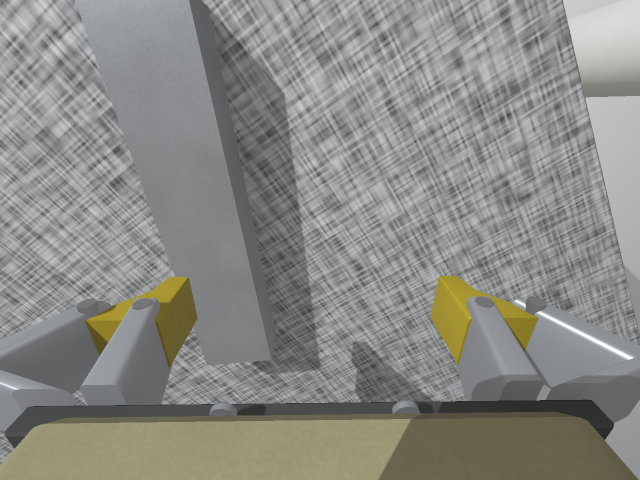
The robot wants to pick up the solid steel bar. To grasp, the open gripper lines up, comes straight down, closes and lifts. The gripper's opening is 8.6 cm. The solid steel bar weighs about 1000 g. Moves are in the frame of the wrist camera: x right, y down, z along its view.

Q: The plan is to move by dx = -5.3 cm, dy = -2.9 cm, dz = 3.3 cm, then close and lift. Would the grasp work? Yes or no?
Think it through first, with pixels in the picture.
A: Open fingertips: (111, 221) and (294, 221)
Their height above the table: 1.3 cm
Way in: clear.
The fingers overlap it by 0.9 cm from their tips.
Width at the pads: 3.8 cm
Once gripped, the pads press on it about 5° from head-on.
Weight: about 1000 g
Center of mass: (207, 219), 0.1 cm horizontally from the middle of where it's gripped
The pads can hold that.
Answer: Yes

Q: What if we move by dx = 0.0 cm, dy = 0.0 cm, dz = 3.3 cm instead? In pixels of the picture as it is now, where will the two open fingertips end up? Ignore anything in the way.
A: (225, 284) and (407, 283)
